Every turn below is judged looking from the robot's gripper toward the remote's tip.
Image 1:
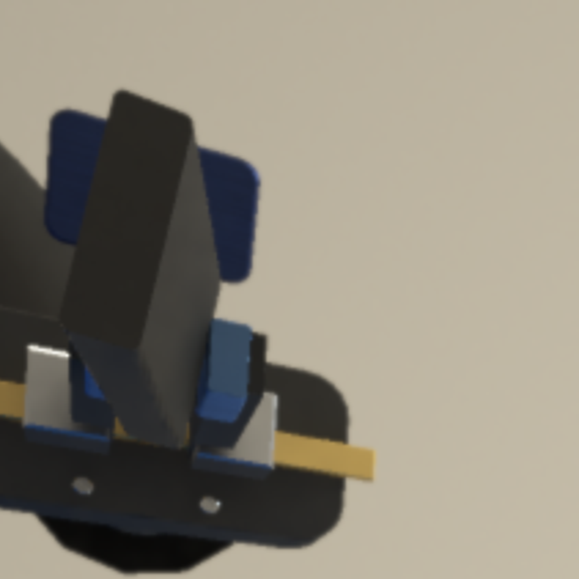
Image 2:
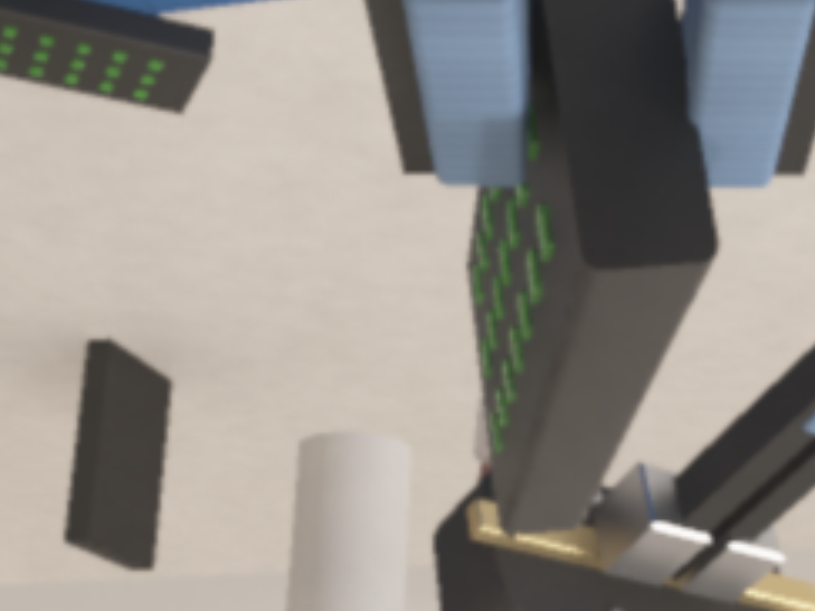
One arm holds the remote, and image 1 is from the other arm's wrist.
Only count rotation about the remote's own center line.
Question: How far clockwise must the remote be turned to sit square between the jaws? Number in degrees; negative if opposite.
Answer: 8

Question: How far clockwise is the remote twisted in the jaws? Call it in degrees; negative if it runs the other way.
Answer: -8

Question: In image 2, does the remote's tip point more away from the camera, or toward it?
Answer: Away
